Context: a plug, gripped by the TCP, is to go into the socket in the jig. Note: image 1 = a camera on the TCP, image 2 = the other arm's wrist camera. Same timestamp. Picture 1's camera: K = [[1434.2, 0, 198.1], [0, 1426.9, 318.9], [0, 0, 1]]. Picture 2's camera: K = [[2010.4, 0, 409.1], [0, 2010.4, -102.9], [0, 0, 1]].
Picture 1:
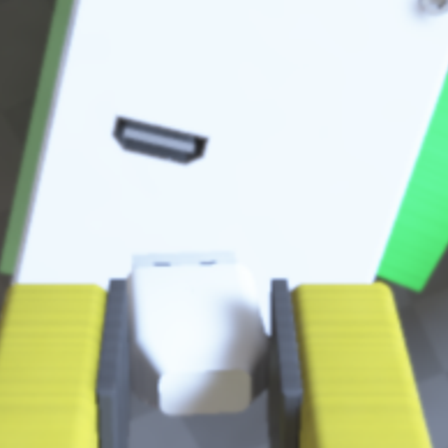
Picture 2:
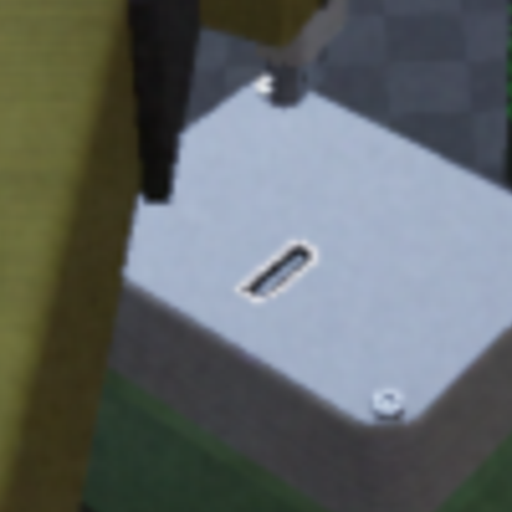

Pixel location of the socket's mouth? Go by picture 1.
(159, 142)
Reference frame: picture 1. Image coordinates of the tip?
(182, 266)
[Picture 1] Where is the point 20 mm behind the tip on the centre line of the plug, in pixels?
(195, 334)
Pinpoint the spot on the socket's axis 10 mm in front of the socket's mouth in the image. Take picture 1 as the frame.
(157, 166)
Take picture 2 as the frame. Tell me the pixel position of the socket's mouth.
(280, 271)
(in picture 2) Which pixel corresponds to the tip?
(301, 86)
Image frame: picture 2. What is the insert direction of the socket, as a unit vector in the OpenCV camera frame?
[0.01, 0.84, 0.55]
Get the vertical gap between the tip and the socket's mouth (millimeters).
38
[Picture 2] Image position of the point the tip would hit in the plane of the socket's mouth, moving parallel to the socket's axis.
(309, 261)
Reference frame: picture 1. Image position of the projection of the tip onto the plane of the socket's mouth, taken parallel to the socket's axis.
(185, 162)
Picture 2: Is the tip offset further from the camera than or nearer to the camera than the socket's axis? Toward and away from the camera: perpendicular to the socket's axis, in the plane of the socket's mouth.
Further
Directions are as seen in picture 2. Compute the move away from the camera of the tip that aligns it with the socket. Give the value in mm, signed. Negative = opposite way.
-2
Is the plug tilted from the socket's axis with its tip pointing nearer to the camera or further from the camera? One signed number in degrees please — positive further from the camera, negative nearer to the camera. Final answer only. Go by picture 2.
-4.8
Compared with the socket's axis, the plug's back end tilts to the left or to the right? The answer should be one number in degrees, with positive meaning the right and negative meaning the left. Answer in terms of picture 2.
+1.6
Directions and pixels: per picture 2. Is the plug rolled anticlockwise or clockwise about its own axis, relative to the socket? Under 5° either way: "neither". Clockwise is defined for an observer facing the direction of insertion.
Anticlockwise
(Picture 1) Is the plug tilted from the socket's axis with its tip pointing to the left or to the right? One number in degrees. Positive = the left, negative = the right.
+4.9
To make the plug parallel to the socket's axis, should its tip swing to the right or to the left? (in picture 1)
Right
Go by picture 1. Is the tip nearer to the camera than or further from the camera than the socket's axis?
Further
